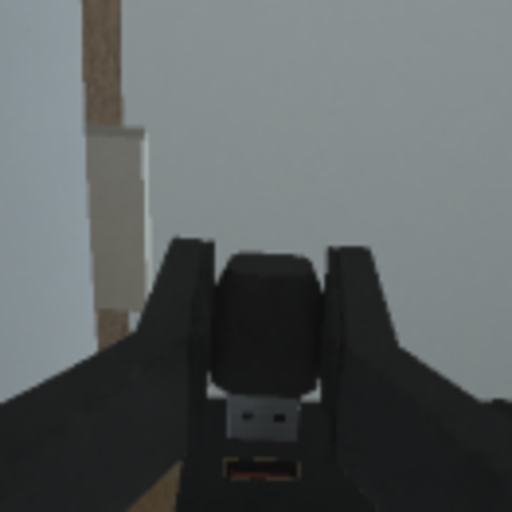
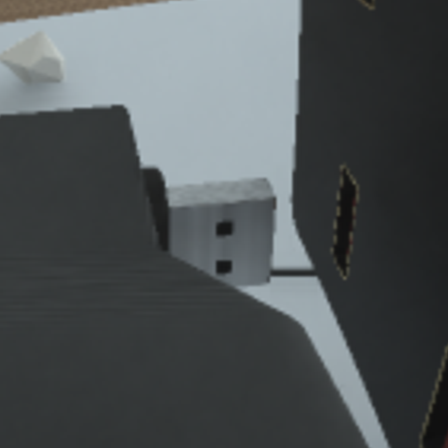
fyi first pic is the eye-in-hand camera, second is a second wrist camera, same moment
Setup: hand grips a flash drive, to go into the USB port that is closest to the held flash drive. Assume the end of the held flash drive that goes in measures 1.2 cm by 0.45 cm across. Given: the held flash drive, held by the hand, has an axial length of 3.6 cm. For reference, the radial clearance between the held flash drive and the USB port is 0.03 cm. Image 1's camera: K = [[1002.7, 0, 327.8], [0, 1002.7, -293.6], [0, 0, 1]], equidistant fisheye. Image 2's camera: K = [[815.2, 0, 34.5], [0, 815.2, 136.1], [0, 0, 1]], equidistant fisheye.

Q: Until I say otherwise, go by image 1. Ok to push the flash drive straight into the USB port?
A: Yes. It's lined up and straight, so guide it straight in.

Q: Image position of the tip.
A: [262, 433]

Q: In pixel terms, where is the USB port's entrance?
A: [260, 469]

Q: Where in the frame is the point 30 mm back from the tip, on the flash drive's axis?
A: [268, 295]

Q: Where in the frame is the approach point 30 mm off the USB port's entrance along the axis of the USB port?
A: [266, 340]

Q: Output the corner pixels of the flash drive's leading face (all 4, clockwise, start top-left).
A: [227, 423], [297, 426], [297, 442], [226, 438]

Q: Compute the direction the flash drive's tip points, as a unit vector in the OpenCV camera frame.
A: [-0.06, 1.00, -0.03]

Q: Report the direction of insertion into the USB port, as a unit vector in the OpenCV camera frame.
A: [-0.06, 1.00, -0.03]

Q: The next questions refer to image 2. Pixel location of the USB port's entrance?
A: [345, 222]

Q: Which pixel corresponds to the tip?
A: [269, 231]

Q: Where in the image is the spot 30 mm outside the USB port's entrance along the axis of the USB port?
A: [87, 248]

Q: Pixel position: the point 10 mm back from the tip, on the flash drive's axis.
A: [182, 240]

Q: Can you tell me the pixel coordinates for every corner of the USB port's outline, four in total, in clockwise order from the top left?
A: [343, 164], [357, 187], [345, 279], [333, 254]

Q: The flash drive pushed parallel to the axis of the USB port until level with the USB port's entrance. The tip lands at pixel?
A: [345, 223]

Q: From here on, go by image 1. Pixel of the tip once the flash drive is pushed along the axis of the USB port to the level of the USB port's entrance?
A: [260, 470]

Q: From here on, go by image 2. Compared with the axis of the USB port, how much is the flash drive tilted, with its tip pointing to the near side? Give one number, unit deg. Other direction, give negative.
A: 0
